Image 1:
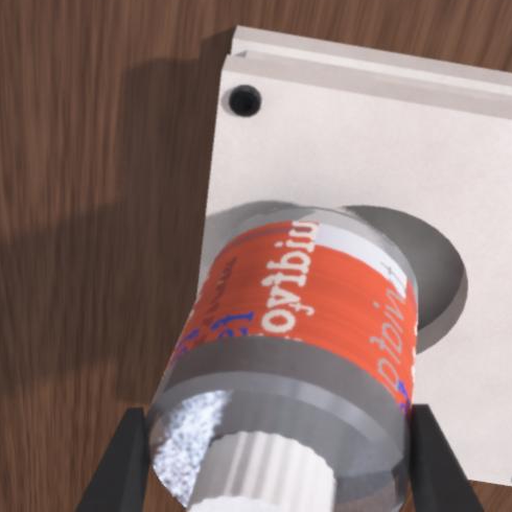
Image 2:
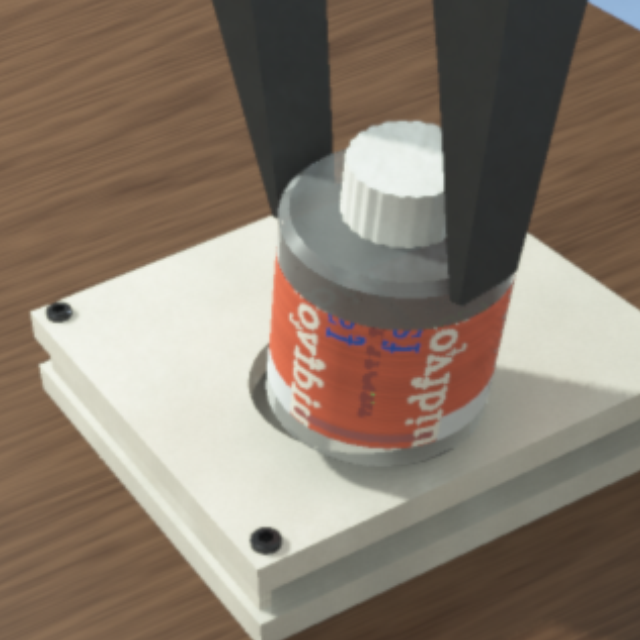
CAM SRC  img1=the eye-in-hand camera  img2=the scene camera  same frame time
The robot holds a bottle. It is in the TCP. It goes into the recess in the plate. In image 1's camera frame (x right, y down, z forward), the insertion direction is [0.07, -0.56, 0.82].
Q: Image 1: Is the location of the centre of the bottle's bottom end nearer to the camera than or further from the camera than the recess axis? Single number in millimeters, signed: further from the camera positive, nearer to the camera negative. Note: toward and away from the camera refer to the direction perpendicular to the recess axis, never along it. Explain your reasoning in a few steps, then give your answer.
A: Image 1: leading end at (314, 285), recess at (359, 292)
Image 2: leading end at (374, 393), recess at (362, 377)
Let g be the gap along the axis, d the offset away from image 1's camera, and s the offset to the right in image 1
s ≈ -10.6 mm
In image 1 it looks -1.7 mm out along the axis: 0.67 g + 0.74 d + 0.03 s = -1.7
In image 2 it looks 2.8 mm across the axis (right is positive): 0.7 d - 0.71 s = 2.8
Solving: g = 5.4 mm, d = -6.8 mm
Answer: -6.8
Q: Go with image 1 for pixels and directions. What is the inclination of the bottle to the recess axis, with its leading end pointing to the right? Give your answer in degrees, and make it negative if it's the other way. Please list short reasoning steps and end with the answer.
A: Leading end at (314, 285)
50 mm back along its center line: (269, 472)
If it were straight, that would be at (304, 476)
The difference has a component of 34.6 px to the left
At about 5.71 px/mm, that's 34.6 / 5.71 = 6.1 mm
Its back end leans asin(6.1 / 50) = 7° that way, so its leading end points to the right
Answer: +7
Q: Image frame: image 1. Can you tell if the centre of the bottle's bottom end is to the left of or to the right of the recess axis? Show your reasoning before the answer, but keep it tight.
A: Leading end at (314, 285), recess at (359, 292)
Gap along the axis ≈ 5.5 mm
Pushed straight in, it lands at (315, 270)
Its miss has a component of 44.1 px to the left
Scale that way ≈ 4.16 px/mm
Offset = 44.1 / 4.16 = 10.6 mm
Answer: left
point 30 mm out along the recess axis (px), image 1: (361, 389)
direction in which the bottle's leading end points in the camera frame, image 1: [0.19, -0.55, 0.81]
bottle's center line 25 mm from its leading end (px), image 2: (387, 308)
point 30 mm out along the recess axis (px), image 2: (363, 269)
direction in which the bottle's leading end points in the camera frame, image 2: [0.06, 0.64, 0.77]
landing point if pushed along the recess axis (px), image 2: (374, 412)
